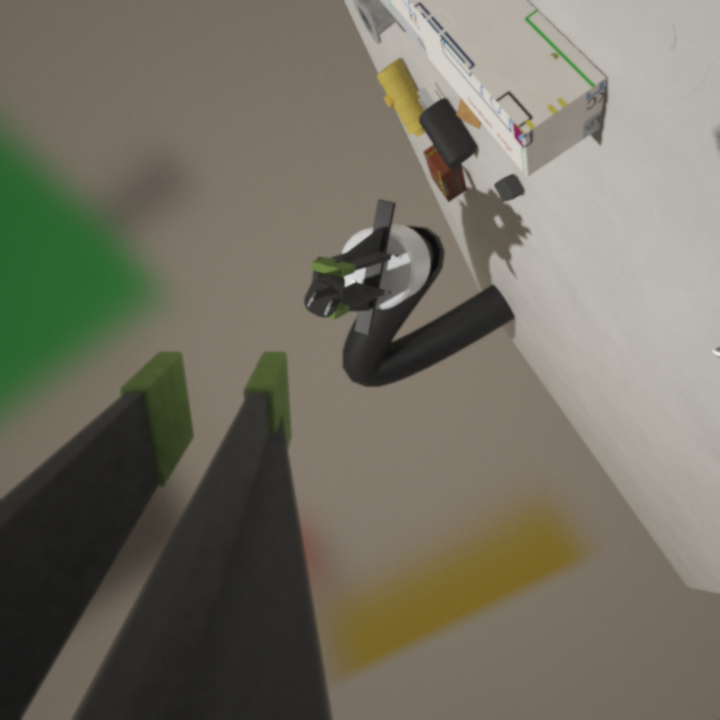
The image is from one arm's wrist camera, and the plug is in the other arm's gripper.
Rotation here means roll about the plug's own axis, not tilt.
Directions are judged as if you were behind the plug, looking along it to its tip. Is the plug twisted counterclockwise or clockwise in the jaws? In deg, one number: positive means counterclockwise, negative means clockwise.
17
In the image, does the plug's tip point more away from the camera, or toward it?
Toward
